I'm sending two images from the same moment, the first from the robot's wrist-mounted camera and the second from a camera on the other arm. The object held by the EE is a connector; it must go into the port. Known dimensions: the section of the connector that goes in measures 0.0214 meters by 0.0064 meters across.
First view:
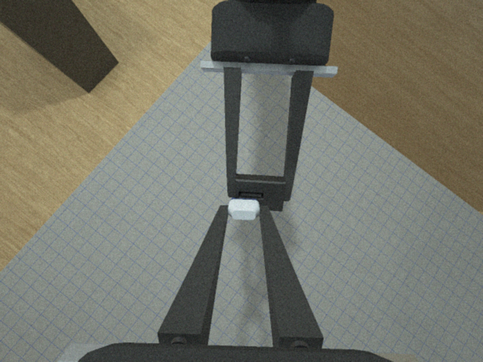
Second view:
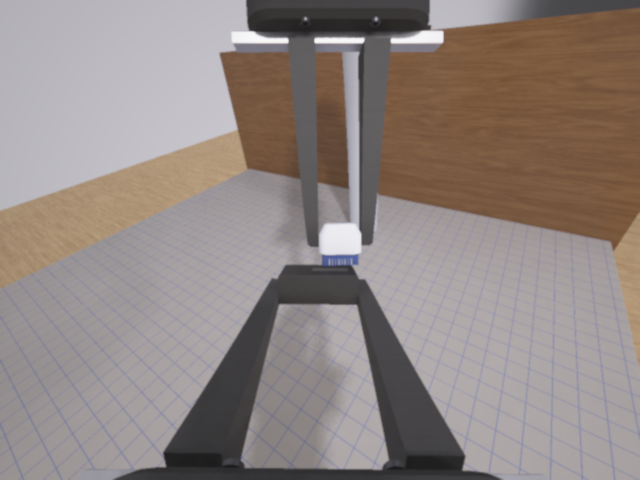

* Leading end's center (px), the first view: (244, 201)
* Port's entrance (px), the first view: (251, 195)
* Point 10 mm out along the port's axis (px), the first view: (251, 200)
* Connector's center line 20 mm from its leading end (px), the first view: (243, 212)
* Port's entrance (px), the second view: (330, 269)
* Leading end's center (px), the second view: (340, 264)
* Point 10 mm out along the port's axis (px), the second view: (330, 252)
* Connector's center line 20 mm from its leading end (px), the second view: (339, 230)
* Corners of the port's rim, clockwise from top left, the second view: (312, 268), (348, 268), (350, 271), (311, 270)
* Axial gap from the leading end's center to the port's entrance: 2.1 mm
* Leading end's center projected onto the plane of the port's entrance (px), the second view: (339, 267)
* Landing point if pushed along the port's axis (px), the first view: (244, 200)
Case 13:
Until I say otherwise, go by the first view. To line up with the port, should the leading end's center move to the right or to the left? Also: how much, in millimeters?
Right, 5.7 mm
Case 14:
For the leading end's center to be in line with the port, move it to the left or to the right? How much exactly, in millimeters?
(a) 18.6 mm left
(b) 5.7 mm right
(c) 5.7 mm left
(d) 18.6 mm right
b
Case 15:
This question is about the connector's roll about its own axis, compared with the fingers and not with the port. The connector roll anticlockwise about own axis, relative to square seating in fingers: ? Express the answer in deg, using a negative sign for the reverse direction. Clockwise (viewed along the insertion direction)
-1
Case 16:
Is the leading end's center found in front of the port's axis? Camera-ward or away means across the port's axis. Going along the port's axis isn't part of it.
No
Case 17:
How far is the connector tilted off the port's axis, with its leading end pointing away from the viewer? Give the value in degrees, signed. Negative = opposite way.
+2
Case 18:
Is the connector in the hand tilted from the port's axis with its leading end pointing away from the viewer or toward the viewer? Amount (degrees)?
Away, 2°
